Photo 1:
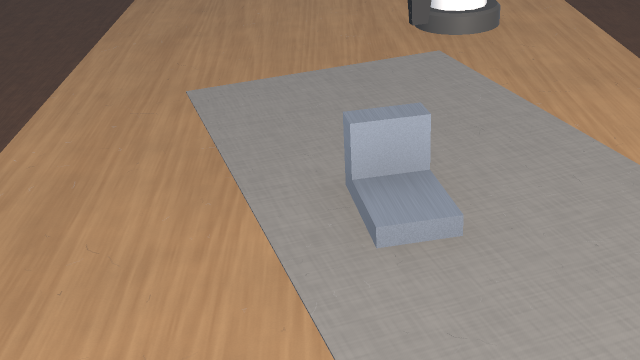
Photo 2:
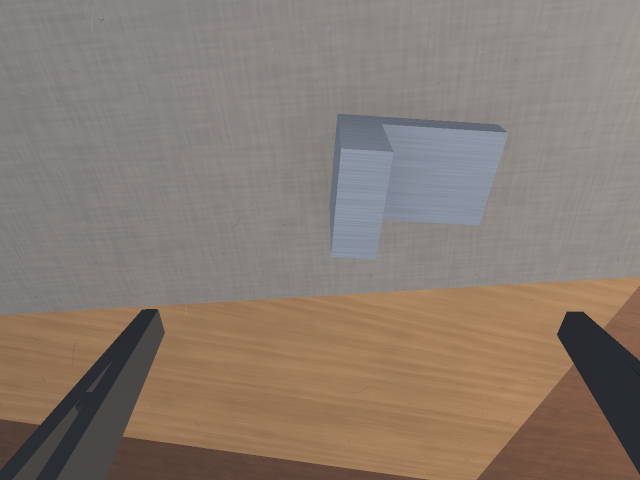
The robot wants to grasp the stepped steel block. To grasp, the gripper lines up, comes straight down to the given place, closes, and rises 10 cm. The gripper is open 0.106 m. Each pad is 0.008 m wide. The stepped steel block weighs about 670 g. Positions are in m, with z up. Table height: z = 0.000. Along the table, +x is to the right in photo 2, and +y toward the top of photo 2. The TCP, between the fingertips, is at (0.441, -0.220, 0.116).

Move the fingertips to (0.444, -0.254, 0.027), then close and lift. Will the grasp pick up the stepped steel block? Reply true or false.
false

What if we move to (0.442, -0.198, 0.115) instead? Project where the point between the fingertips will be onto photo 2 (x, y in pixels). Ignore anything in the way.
(367, 253)

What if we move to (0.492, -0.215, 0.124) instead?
(576, 331)

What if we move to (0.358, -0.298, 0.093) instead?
(148, 420)

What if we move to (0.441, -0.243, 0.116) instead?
(356, 381)

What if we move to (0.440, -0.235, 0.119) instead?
(356, 369)

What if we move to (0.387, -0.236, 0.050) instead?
(220, 241)

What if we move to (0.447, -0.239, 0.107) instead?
(373, 347)
